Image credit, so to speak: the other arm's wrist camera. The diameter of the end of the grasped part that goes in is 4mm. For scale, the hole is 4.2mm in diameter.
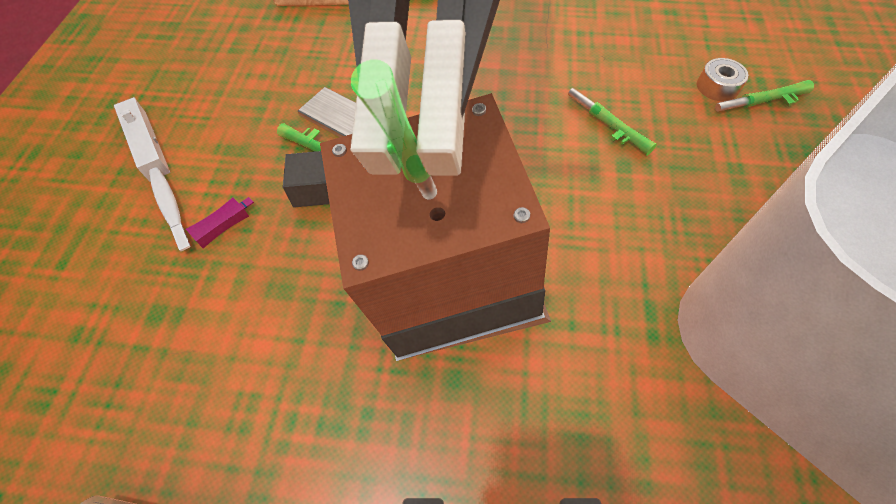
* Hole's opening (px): (437, 214)
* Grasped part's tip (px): (429, 192)
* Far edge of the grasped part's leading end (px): (427, 184)
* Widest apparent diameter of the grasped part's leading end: 16 px
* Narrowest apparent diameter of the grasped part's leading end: 15 px
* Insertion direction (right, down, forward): [0.13, 0.47, 0.87]
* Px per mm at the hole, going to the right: 3.8
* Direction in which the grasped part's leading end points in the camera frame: [0.13, 0.21, 0.97]
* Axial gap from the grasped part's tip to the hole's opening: 8.7 mm
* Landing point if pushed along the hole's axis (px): (434, 211)
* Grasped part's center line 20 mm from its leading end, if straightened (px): (413, 137)
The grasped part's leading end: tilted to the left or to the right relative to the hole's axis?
Right
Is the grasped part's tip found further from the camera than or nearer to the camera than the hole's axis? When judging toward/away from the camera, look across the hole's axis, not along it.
Further
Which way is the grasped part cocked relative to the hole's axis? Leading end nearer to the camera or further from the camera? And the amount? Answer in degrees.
15° further
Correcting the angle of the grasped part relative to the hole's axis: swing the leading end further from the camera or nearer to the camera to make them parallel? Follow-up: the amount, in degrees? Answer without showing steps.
15° nearer
